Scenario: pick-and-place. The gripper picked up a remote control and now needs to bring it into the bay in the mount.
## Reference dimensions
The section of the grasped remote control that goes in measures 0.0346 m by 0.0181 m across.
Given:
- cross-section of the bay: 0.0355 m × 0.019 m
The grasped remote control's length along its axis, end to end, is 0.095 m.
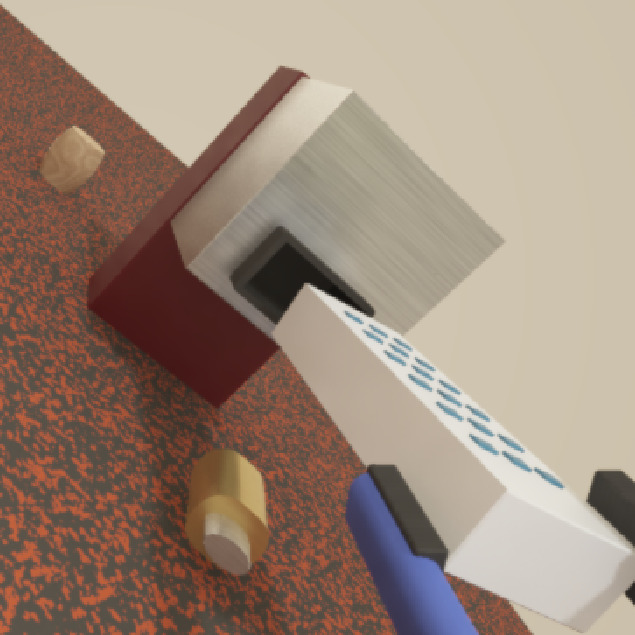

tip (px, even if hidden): (334, 332)
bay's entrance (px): (305, 300)
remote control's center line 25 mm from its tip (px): (370, 372)
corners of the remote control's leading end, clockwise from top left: (305, 284), (395, 333), (361, 378), (272, 332)
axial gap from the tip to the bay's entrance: 9 mm
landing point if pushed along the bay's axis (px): (325, 320)

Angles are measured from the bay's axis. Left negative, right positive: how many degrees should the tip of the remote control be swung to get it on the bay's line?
5°

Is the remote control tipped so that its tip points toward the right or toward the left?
Its tip points toward the left.

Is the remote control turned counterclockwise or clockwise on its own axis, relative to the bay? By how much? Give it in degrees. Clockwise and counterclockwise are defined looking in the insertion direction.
11° counterclockwise

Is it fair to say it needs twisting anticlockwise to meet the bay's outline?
No

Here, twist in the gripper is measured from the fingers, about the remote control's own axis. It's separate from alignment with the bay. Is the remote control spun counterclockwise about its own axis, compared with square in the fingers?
no

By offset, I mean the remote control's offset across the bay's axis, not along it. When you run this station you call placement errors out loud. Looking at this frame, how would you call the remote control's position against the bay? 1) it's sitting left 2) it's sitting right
2

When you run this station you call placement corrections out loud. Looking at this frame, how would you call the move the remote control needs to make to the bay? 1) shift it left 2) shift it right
1

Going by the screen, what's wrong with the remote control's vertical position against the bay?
It's low

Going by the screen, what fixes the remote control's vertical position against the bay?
Bring it higher
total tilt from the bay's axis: 5°
